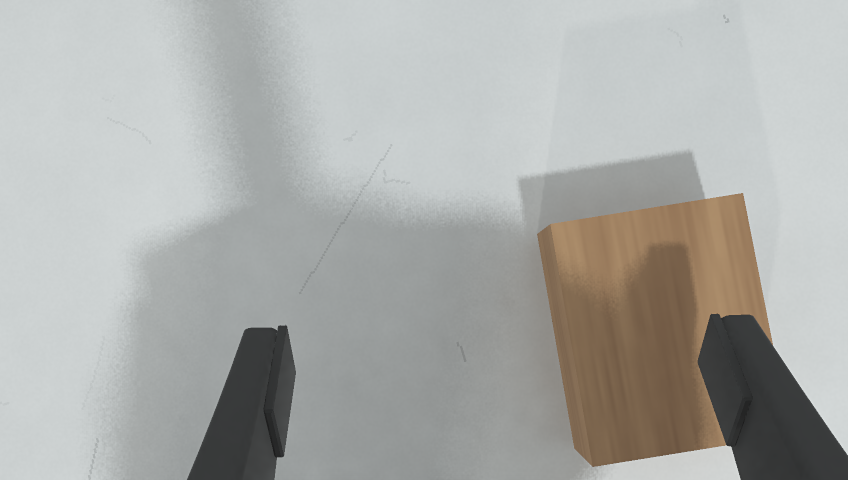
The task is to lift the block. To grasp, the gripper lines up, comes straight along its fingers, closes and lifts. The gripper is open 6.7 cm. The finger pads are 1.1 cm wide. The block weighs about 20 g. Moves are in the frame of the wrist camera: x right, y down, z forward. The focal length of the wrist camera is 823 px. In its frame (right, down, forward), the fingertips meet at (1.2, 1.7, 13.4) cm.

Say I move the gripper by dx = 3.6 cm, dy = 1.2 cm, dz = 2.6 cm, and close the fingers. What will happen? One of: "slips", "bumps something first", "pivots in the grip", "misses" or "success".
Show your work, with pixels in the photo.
Open fingertips: (498, 389) and (843, 381)
Their height above the table: 1.0 cm
Way in: clear.
The fingers overlap it by 1.6 cm from their tips.
Width at the pads: 3.7 cm
Once gripped, the pads press on it head-on.
Weight: about 20 g
Center of mass: (654, 327)
The pads can hold that.
Answer: success
